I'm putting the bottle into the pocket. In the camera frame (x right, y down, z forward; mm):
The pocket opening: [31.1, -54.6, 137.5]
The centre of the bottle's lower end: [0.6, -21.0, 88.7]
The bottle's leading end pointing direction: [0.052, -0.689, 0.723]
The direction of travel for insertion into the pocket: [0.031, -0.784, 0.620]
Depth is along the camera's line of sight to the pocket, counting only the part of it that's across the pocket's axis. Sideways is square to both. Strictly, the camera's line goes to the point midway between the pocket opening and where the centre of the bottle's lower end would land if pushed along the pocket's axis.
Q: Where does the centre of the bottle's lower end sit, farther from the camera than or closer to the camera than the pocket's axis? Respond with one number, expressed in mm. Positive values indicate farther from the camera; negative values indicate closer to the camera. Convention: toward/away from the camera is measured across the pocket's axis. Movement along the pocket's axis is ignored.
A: -22.7

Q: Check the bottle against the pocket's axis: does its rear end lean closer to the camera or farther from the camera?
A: Closer

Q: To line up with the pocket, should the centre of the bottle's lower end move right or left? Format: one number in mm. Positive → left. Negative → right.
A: -24.8
